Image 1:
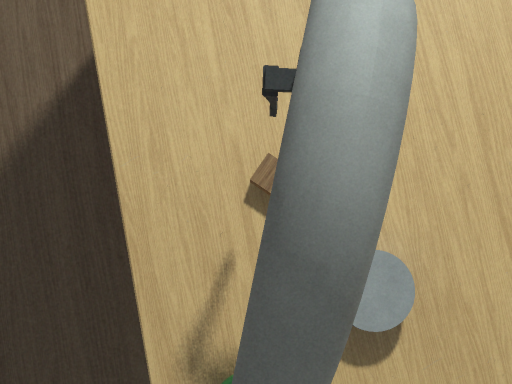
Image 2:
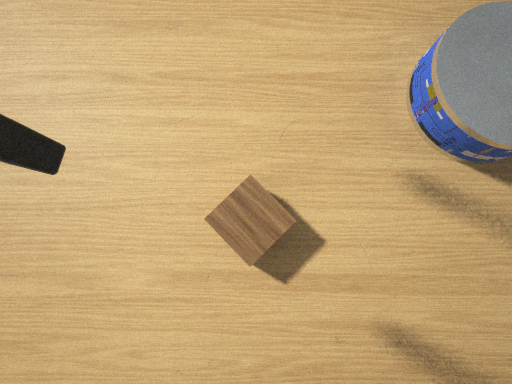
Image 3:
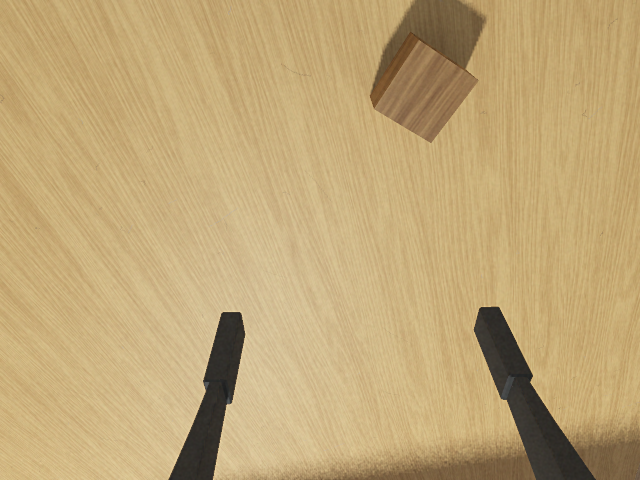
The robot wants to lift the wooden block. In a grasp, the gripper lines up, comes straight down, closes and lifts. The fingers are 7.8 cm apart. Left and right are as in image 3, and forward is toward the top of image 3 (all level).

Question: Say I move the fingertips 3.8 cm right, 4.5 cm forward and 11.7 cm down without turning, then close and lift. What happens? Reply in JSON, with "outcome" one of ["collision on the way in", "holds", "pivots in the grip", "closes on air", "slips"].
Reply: {"outcome": "holds"}

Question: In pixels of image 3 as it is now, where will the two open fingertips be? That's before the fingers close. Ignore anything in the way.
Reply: [345, 88] and [501, 84]
